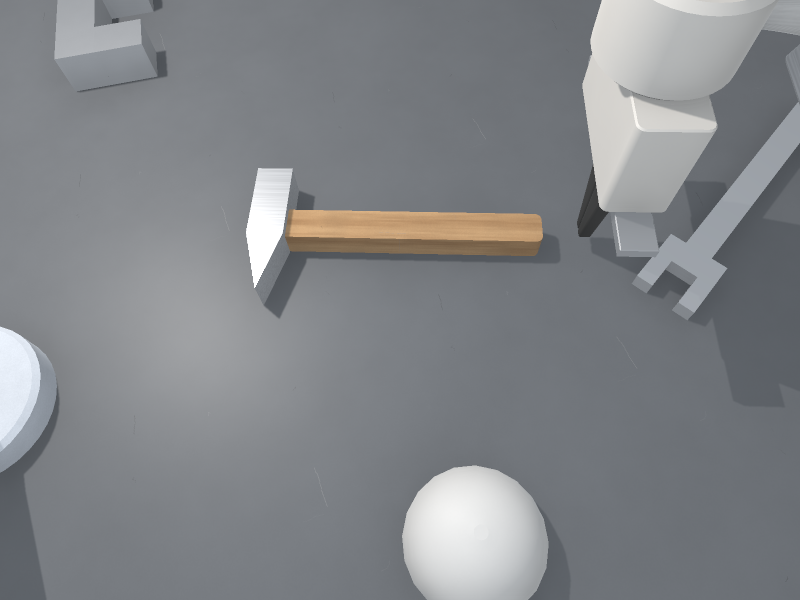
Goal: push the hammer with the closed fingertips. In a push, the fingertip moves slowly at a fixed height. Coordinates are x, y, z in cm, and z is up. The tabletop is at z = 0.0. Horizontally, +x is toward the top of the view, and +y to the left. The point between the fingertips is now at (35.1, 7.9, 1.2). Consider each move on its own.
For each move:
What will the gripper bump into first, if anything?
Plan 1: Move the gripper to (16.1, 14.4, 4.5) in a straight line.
Nothing
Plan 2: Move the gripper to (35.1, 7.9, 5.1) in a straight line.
Nothing
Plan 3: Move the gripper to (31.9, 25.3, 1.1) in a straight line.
The hammer
